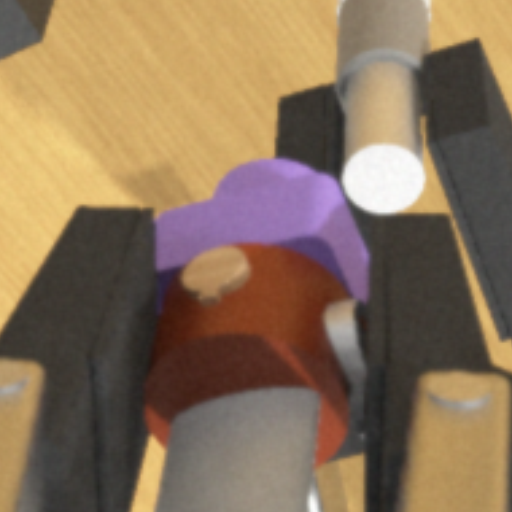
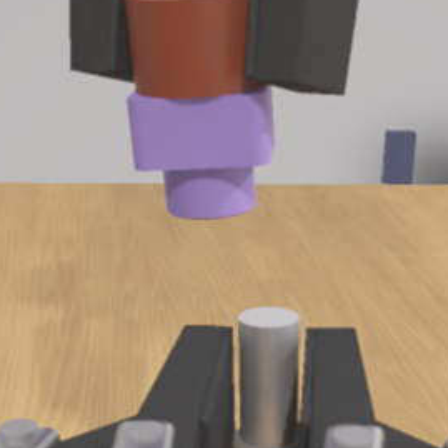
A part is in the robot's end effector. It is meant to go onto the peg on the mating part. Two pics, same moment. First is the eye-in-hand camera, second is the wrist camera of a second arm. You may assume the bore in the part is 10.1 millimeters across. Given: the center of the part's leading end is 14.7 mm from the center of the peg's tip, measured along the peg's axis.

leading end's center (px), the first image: (275, 209)
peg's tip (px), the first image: (383, 179)
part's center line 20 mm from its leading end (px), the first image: (257, 331)
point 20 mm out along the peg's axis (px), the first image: (383, 279)
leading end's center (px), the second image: (211, 207)
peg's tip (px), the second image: (268, 317)
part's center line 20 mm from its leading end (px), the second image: (200, 75)
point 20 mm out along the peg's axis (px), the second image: (268, 186)
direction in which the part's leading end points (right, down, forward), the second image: [0.05, 0.91, 0.41]
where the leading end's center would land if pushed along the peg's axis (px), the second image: (214, 297)
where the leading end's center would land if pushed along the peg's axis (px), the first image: (282, 139)
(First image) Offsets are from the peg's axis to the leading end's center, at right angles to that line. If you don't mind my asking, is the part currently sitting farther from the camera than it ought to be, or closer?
closer
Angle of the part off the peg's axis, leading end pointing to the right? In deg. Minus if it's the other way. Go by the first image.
2
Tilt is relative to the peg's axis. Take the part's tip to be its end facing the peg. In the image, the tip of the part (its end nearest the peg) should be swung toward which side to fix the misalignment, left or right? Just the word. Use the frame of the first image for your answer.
left
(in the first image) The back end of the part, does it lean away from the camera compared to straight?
Yes
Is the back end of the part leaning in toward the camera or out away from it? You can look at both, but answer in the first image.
away
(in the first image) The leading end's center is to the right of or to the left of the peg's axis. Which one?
left
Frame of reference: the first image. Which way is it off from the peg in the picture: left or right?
Left
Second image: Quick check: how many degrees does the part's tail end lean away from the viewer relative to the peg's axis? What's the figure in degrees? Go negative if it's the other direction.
-2
